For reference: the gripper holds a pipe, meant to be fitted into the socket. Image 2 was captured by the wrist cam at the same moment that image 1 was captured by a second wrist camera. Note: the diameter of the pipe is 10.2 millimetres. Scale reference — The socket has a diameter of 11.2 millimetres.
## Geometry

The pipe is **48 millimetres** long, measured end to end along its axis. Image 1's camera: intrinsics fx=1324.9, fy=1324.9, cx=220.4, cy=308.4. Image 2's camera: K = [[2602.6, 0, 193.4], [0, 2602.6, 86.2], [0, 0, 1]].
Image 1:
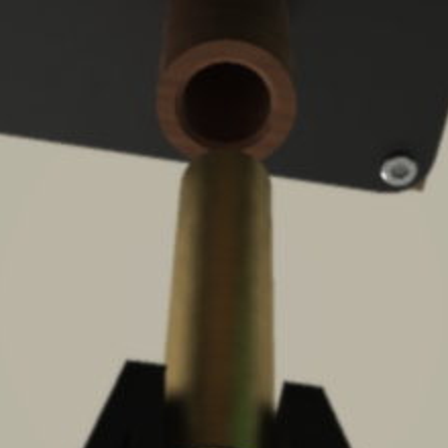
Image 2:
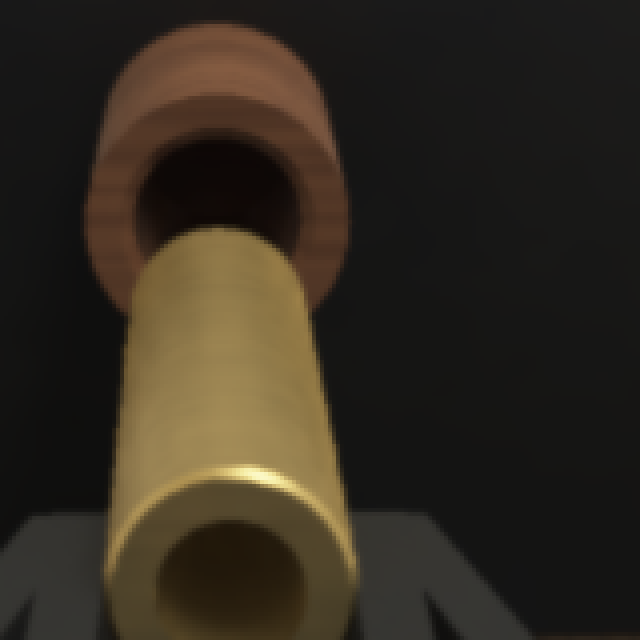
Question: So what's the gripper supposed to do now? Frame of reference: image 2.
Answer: Tilt the pipe's back end 2 deg toward the bottom of the picture, pivoting on its tip. Then guide it straight in.
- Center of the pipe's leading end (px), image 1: (225, 189)
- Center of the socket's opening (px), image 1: (226, 106)
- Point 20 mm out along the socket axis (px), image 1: (225, 183)
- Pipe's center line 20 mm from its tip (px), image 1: (221, 293)
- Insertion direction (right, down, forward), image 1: [0.01, -0.56, 0.83]
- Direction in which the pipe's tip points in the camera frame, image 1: [0.02, -0.59, 0.81]
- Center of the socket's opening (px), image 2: (217, 223)
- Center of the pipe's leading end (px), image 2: (218, 314)
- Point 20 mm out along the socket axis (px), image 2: (218, 301)
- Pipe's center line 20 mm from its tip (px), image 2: (222, 406)
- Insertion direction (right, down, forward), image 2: [0.01, -0.18, 0.98]
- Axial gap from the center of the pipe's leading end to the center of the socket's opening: 21.8 mm
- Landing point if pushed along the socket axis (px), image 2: (216, 227)
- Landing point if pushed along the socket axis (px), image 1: (226, 103)
